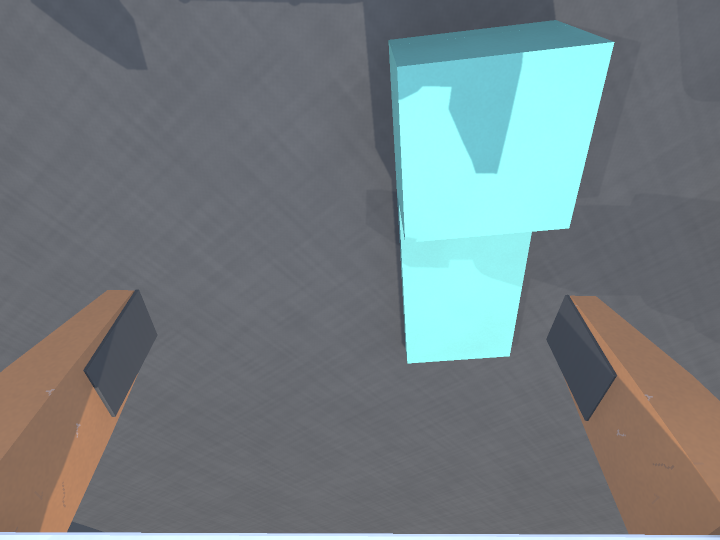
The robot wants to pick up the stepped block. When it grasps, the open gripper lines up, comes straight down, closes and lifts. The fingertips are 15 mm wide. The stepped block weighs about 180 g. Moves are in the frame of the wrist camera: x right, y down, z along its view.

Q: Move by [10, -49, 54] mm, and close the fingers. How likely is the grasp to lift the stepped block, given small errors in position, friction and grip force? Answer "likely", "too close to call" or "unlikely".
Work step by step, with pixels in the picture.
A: Open fingertips: [248, 166] and [514, 170]
Their height above the table: 17 mm
Way in: a finger hits the stepped block at [530, 219].
Answer: unlikely

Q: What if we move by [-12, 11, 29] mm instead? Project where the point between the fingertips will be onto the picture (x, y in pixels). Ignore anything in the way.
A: [317, 341]

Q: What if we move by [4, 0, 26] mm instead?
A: [368, 306]
